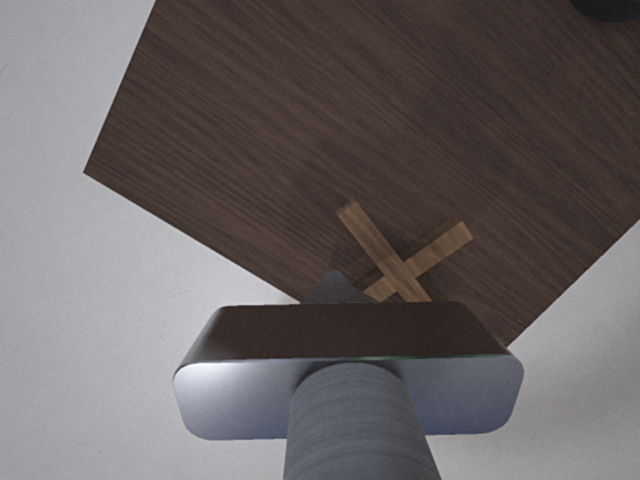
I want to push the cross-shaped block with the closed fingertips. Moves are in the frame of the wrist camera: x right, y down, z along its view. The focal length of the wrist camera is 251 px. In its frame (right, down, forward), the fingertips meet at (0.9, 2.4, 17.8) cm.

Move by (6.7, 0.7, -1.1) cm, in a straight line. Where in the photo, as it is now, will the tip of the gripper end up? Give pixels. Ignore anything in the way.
(434, 287)

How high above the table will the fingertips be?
1.9 cm

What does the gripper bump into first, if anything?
The cross-shaped block

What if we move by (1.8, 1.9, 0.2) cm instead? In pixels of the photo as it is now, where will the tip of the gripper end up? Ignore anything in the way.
(357, 300)
